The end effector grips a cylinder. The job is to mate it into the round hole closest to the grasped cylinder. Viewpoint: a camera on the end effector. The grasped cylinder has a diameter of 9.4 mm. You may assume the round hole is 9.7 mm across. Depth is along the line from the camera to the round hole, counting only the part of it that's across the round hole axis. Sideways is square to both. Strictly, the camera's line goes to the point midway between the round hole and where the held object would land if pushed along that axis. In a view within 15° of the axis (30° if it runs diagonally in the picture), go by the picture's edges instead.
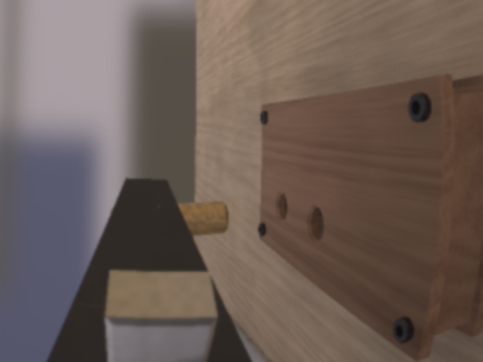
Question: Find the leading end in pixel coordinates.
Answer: [226, 216]
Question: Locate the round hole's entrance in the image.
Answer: [315, 224]
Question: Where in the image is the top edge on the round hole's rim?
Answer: [314, 208]
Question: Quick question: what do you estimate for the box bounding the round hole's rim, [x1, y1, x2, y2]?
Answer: [308, 208, 322, 240]
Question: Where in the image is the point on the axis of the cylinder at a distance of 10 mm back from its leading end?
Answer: [190, 219]
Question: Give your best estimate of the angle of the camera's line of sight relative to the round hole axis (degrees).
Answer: 65 deg
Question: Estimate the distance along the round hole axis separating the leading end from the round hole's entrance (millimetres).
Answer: 26 mm
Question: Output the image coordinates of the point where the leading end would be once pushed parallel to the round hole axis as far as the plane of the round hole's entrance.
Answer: [312, 209]
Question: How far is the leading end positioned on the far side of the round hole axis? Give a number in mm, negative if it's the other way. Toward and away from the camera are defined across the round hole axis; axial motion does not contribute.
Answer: 1
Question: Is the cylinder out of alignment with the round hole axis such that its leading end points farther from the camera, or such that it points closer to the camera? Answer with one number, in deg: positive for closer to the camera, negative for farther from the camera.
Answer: 2
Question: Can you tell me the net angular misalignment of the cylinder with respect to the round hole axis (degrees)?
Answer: 2 deg
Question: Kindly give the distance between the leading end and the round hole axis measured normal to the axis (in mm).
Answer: 5 mm
